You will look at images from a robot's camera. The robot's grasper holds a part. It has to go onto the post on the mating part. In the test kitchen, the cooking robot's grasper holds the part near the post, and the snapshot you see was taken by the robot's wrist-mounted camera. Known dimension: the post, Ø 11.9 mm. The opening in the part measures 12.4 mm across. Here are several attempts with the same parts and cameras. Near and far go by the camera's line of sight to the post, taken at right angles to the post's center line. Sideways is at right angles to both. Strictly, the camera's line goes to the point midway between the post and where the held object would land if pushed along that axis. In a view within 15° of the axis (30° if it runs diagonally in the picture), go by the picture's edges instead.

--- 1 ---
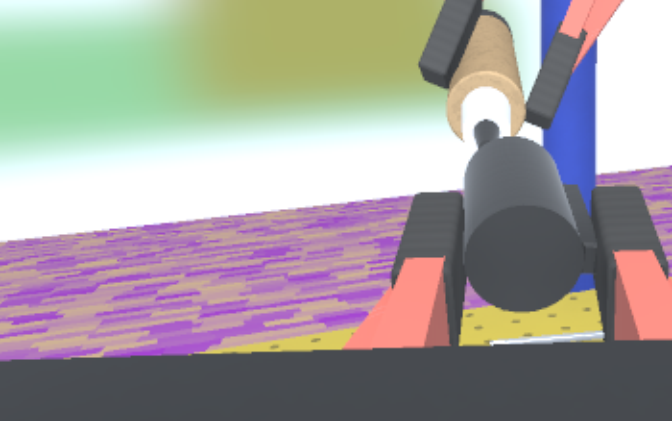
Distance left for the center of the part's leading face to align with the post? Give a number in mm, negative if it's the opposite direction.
4.2
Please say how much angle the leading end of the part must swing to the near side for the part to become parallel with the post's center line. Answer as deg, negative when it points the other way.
1
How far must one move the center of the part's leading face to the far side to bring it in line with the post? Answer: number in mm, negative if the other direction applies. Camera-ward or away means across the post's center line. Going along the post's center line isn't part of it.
3.1
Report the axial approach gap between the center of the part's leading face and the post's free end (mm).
26.9 mm

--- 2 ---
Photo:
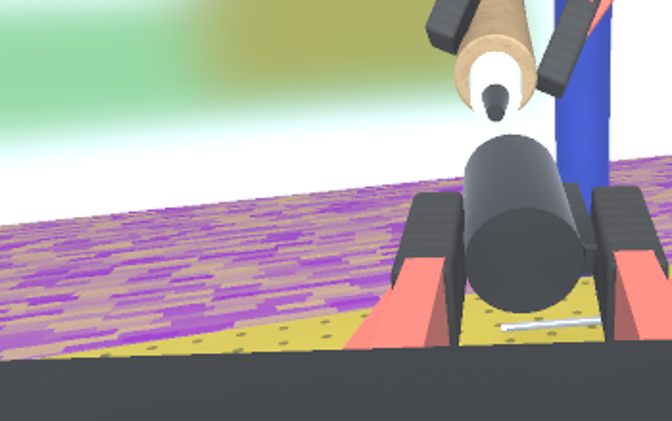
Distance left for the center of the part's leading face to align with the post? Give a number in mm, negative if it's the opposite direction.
2.5
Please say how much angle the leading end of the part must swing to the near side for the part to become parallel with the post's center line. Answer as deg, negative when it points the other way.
0
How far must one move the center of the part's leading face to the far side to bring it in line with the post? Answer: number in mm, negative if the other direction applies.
-4.8
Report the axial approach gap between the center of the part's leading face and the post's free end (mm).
22.1 mm

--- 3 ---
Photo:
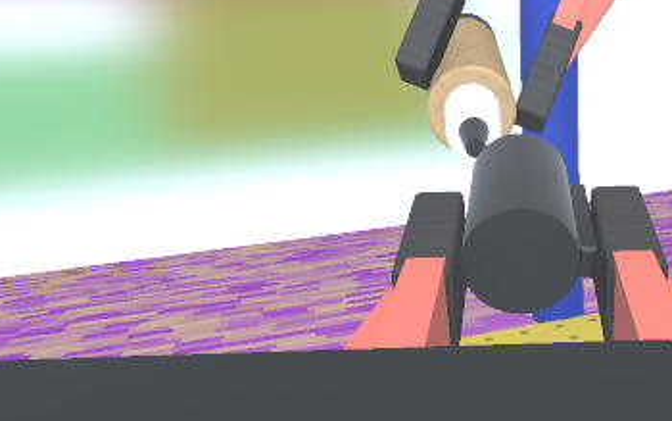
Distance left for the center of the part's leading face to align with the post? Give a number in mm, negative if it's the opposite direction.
6.8
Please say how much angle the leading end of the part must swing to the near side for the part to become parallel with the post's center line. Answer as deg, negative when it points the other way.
-3
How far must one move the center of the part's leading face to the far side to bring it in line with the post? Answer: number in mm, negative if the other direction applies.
-4.2
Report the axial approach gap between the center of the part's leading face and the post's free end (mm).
7.9 mm

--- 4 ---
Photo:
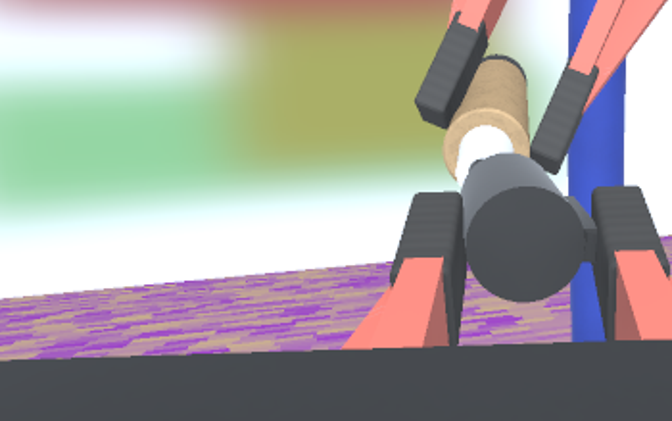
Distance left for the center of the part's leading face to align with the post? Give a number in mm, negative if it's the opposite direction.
4.9
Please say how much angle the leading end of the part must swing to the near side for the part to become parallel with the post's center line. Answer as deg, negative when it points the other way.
7
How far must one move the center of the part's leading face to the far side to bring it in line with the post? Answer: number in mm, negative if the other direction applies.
1.1
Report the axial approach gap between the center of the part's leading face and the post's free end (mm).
7.3 mm

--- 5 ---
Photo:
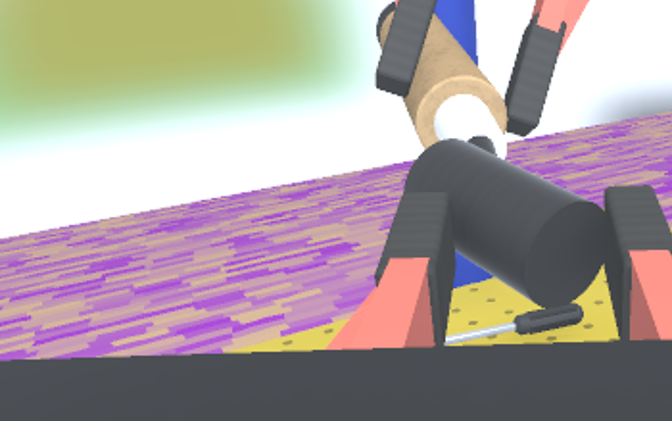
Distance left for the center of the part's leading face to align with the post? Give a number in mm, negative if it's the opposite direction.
-8.3
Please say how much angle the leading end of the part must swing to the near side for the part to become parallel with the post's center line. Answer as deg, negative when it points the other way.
-11
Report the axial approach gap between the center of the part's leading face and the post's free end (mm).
3.5 mm

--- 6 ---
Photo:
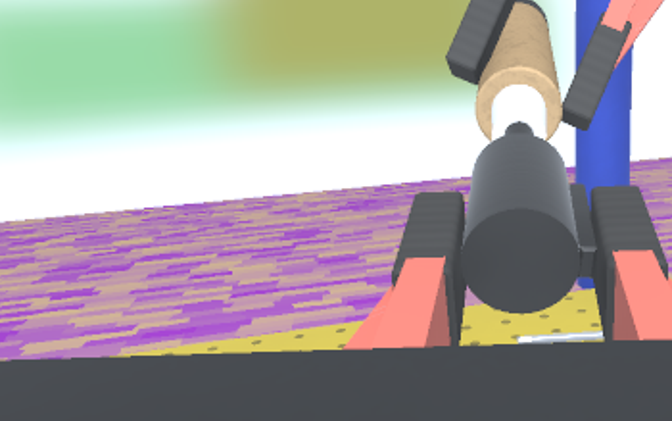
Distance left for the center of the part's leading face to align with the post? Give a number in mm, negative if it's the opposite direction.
0.0
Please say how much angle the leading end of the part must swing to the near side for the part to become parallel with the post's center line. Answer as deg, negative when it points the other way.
0
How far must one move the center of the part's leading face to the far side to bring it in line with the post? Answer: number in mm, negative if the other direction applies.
0.0
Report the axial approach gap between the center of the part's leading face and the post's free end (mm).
11.1 mm
